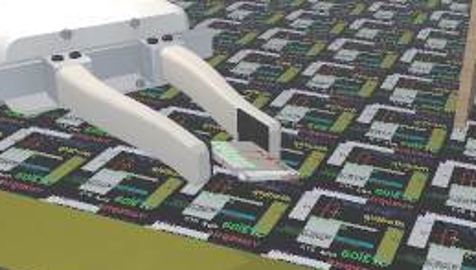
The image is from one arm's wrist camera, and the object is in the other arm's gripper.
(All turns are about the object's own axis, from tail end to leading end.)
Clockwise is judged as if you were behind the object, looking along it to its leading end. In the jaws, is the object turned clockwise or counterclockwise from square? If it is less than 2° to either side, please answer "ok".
Counterclockwise
